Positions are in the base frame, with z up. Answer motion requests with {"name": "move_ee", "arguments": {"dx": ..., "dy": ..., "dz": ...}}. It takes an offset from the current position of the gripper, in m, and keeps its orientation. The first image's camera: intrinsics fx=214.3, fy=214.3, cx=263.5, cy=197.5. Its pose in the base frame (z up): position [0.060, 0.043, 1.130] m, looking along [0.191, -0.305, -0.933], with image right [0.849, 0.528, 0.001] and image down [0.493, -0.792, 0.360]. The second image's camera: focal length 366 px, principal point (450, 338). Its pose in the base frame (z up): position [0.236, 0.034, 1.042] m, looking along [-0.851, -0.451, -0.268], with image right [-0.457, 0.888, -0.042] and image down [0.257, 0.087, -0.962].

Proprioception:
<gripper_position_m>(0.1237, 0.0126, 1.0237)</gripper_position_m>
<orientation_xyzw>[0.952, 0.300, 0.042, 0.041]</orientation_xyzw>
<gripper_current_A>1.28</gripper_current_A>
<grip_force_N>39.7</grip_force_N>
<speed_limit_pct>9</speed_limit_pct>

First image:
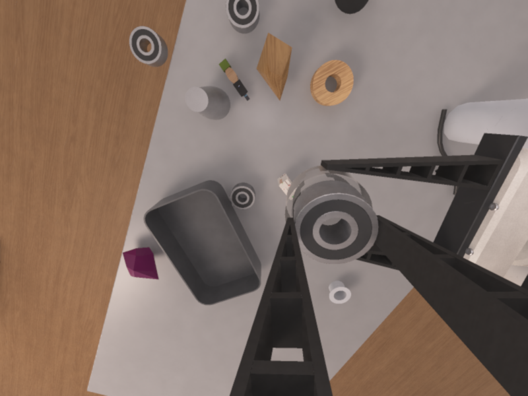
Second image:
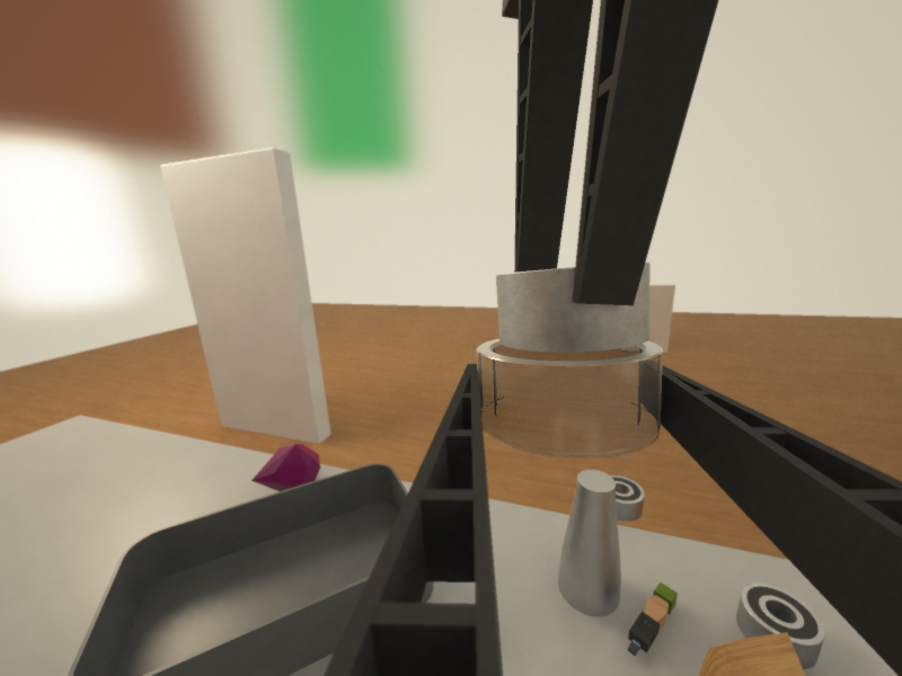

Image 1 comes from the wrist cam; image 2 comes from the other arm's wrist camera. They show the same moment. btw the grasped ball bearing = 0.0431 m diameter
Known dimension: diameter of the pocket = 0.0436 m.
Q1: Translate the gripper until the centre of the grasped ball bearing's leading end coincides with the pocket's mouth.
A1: {"name": "move_ee", "arguments": {"dx": 0.0011, "dy": -0.0018, "dz": -0.0022}}
